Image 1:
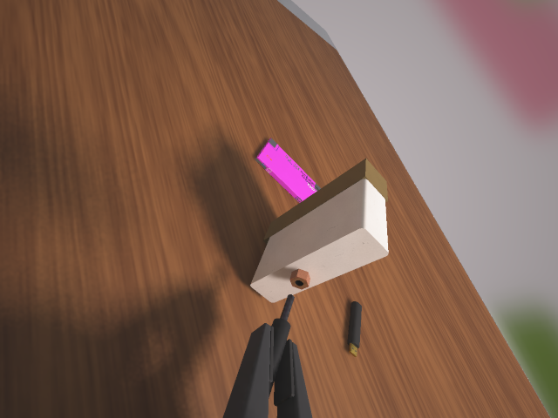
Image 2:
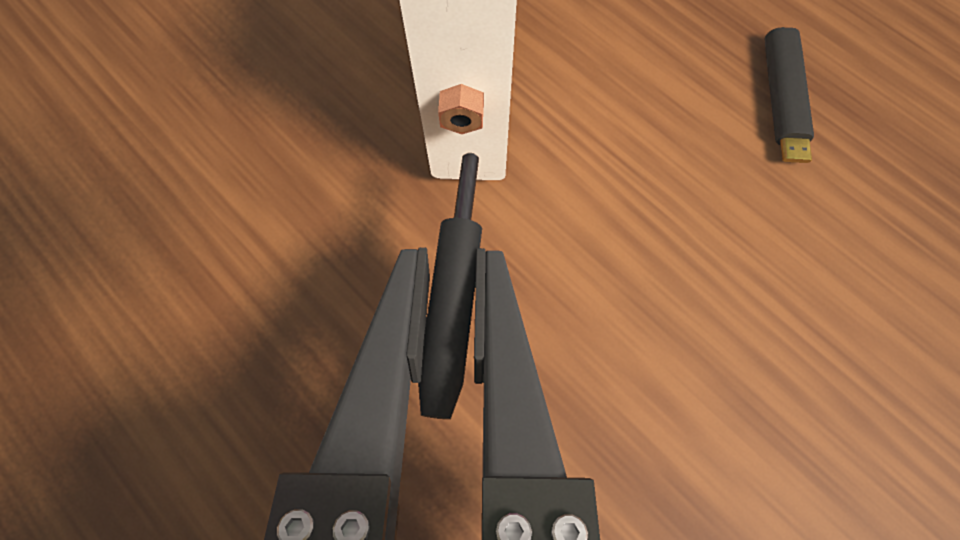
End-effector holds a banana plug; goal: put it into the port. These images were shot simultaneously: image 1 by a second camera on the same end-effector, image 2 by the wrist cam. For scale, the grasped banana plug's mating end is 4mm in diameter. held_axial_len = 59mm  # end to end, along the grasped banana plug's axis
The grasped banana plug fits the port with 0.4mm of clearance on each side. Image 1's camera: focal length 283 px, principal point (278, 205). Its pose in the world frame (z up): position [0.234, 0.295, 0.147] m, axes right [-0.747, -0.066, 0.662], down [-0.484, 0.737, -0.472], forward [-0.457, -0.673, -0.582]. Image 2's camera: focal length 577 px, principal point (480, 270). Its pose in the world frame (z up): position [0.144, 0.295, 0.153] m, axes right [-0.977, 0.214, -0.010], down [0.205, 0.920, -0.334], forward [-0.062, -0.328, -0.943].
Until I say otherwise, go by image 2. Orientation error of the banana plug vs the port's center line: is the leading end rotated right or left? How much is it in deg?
4° right
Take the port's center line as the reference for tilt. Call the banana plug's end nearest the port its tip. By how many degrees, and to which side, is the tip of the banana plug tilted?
4° to the right
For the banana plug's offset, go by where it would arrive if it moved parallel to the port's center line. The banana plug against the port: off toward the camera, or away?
away
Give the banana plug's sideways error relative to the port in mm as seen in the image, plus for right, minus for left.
+3 mm
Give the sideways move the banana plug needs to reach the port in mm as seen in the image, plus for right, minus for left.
-3 mm
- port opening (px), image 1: (299, 283)
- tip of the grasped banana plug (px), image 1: (291, 296)
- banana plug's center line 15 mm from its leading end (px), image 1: (283, 319)
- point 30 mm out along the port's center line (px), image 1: (286, 334)
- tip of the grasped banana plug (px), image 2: (470, 155)
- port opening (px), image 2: (460, 120)
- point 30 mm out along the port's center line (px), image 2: (452, 246)
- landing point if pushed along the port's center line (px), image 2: (471, 138)
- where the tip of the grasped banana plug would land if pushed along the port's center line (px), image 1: (293, 289)
